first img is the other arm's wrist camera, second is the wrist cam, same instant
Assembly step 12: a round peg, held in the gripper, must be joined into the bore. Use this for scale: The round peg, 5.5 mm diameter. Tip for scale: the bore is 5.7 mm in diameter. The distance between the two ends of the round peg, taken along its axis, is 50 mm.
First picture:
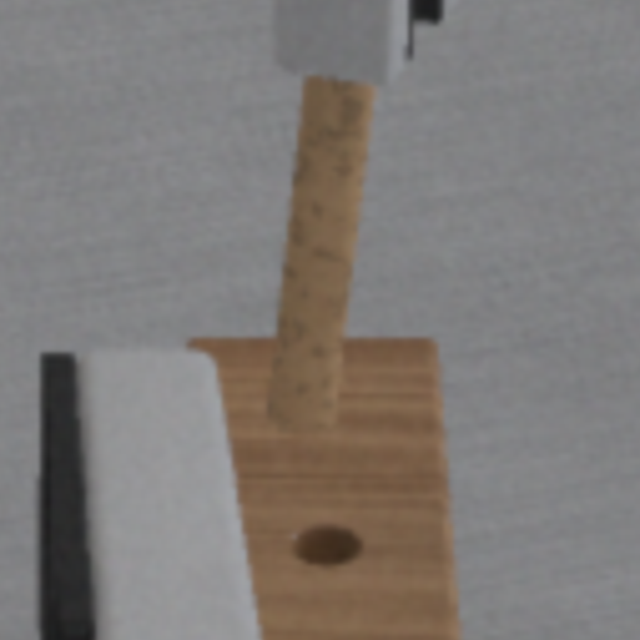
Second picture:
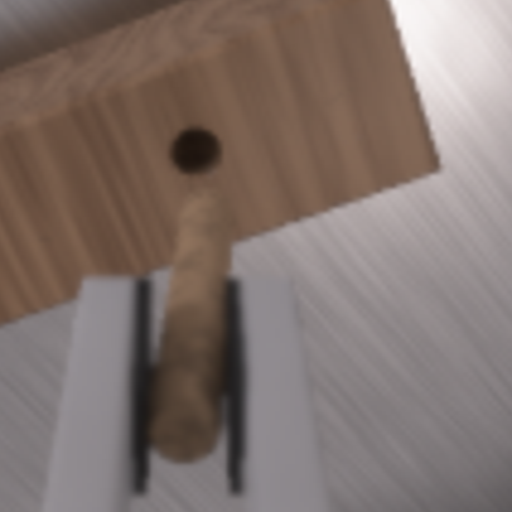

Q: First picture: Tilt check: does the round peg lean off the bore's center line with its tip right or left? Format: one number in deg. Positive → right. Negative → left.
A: -5
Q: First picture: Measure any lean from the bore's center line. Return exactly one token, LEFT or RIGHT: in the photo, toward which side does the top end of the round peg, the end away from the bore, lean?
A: RIGHT
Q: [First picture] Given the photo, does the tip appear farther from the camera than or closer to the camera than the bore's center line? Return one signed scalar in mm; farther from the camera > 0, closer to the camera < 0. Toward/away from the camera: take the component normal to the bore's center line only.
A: 0
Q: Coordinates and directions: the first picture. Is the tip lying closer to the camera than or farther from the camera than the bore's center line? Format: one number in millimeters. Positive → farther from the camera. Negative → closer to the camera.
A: 0
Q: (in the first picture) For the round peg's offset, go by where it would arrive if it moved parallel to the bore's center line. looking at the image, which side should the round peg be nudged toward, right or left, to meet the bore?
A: right
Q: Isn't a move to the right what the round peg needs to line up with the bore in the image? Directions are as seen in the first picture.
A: Yes
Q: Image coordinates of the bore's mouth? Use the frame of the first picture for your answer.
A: (326,544)
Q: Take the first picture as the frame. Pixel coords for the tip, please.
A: (299,421)
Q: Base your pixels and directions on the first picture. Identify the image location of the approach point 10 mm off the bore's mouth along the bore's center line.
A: (329,443)
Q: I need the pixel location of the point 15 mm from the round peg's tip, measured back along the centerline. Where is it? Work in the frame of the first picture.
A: (319,258)
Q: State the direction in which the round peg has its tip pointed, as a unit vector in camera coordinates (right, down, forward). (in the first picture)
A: [-0.04, 0.84, 0.55]
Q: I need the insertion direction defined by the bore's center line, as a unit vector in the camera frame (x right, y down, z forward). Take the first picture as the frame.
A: [0.04, 0.83, 0.56]
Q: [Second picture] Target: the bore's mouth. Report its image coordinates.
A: (196,153)
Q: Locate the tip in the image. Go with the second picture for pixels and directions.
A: (208,211)
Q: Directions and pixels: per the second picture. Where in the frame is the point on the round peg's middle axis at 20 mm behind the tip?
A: (200,280)
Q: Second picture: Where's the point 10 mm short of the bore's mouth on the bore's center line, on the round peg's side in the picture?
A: (197,185)
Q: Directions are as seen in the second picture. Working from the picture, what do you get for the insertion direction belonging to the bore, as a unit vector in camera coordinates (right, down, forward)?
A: [0.00, -0.48, 0.88]
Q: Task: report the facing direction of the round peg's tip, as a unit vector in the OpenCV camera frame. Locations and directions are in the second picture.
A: [0.05, -0.41, 0.91]
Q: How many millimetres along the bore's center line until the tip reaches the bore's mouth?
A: 12 mm
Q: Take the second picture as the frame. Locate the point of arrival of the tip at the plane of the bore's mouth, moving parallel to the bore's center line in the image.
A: (206,171)
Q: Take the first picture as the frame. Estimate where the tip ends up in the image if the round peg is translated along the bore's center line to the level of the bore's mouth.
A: (297,546)
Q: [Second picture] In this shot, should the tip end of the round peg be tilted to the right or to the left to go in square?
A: It should be tilted to the left.
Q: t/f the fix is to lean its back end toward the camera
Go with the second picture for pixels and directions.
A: false
